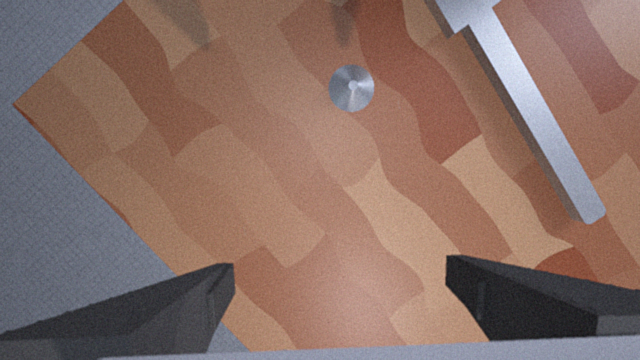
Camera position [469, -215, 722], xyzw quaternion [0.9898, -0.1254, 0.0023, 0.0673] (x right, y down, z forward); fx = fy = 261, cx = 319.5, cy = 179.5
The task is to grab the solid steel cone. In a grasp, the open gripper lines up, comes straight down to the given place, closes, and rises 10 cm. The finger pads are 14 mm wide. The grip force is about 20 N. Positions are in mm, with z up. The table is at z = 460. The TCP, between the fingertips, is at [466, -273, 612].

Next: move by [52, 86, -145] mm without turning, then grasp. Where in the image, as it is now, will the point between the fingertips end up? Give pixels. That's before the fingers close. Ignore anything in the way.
[356, 103]

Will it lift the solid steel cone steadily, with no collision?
No

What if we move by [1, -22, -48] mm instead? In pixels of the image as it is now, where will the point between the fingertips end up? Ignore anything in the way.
[343, 268]

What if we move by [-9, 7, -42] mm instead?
[315, 232]

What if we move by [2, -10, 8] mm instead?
[352, 302]

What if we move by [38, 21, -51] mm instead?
[383, 188]
